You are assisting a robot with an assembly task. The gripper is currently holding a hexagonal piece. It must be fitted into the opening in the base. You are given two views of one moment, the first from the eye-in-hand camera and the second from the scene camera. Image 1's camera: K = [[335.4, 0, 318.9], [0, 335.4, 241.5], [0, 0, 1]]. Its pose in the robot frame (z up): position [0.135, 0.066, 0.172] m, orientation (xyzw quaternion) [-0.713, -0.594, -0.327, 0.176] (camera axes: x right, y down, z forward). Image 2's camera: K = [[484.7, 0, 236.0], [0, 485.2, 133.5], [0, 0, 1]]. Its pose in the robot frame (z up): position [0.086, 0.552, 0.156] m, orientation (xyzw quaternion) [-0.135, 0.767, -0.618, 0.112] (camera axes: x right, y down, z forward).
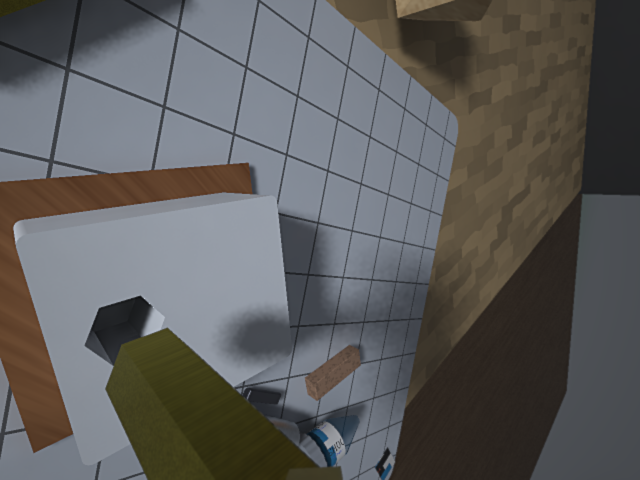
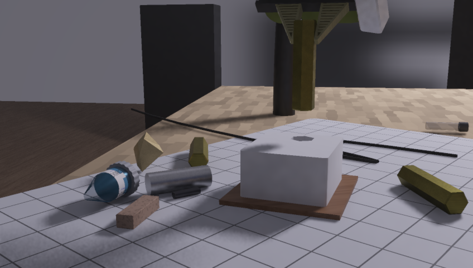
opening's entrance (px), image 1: (127, 330)
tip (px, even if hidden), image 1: (151, 366)
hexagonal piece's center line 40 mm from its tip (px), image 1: (216, 450)
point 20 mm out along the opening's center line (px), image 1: (144, 352)
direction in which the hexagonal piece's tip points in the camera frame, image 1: [-0.68, -0.14, 0.72]
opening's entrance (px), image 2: (302, 138)
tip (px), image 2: (303, 109)
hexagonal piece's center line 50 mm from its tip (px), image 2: (304, 58)
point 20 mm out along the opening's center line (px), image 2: (302, 118)
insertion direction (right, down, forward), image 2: [0.01, 0.98, 0.21]
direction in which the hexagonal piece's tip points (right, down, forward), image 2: [0.01, 0.98, 0.21]
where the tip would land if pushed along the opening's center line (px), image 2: (302, 138)
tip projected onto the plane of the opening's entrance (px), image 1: (124, 331)

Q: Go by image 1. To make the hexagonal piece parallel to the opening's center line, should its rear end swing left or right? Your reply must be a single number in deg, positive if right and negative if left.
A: 0
